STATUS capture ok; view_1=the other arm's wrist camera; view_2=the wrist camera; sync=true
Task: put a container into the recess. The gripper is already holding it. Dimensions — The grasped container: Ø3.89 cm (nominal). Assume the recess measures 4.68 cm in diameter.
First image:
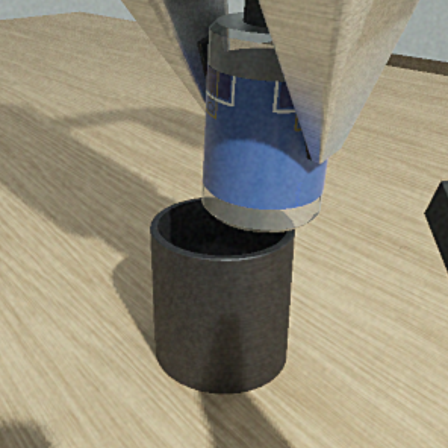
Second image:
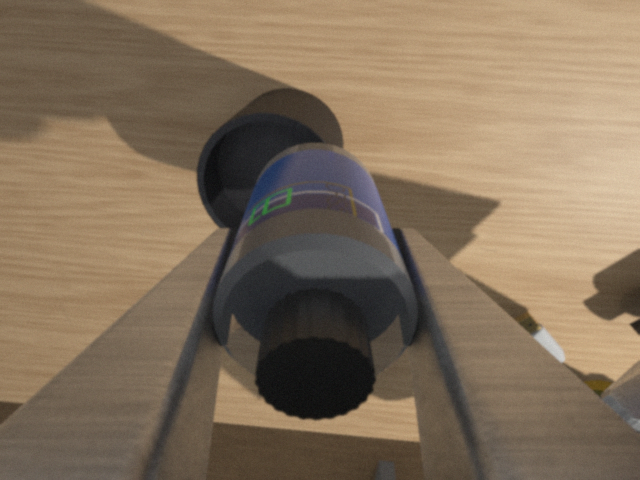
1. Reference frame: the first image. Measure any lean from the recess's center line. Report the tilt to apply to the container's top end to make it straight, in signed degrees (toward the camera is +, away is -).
-3°
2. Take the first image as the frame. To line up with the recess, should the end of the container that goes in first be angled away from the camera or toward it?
toward
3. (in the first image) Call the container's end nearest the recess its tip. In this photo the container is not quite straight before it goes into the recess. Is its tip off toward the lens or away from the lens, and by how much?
Away from the lens, 3°
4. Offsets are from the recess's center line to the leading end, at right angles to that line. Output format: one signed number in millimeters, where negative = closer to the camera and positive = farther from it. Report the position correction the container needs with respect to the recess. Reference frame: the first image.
12
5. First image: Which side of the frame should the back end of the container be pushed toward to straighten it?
Left
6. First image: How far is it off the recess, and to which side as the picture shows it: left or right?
13 mm to the right
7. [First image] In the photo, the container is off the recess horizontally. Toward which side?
The right side
